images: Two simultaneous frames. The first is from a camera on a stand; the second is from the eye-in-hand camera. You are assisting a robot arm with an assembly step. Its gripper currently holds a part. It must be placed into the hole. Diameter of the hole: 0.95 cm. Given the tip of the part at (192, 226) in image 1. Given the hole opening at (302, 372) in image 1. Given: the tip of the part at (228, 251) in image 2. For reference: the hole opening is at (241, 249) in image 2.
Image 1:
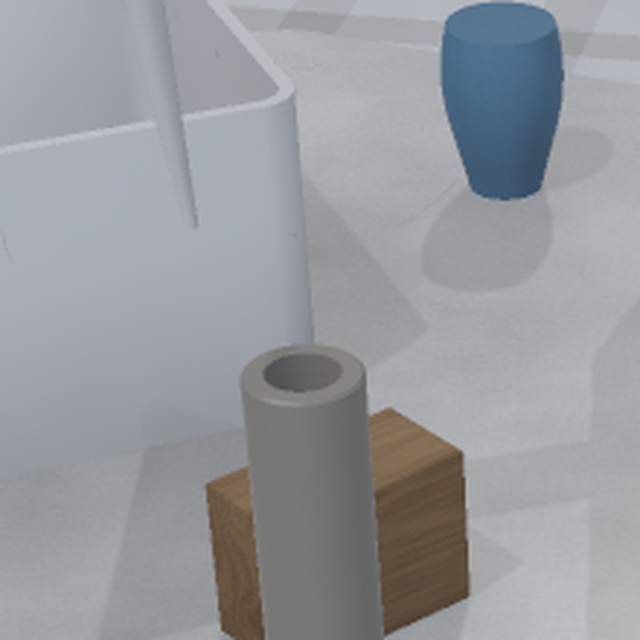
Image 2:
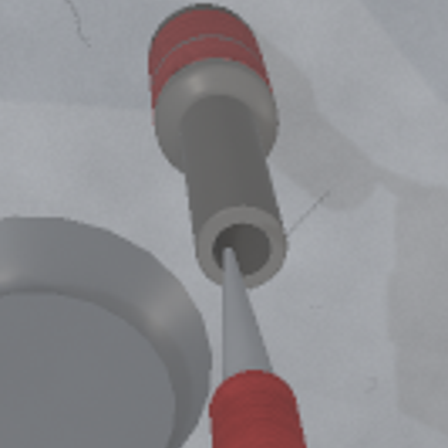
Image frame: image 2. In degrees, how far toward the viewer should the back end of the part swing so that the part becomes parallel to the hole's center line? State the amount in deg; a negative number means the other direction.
-6
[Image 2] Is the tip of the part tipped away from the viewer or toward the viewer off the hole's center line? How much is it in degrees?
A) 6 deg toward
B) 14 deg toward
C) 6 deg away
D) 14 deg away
C
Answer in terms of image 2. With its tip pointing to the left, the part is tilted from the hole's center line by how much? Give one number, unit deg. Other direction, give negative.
0
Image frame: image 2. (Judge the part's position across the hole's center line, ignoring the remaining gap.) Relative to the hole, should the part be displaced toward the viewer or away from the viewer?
Away from the viewer
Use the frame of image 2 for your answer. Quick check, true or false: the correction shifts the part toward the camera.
False
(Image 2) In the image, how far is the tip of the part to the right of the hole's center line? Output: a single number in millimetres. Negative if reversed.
-2.1
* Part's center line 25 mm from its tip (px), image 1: (146, 18)
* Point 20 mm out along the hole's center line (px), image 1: (289, 217)
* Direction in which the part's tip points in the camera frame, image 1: [0.10, 0.77, 0.64]
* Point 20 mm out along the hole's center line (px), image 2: (254, 312)
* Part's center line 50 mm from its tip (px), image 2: (255, 421)
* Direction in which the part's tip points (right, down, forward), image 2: [-0.11, -0.50, 0.86]
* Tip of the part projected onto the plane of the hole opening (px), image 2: (217, 189)
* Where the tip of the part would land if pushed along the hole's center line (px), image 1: (209, 389)
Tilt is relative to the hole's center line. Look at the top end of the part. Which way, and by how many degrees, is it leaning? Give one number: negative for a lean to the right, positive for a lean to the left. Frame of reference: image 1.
+6°
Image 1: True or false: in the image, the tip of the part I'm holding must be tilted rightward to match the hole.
False
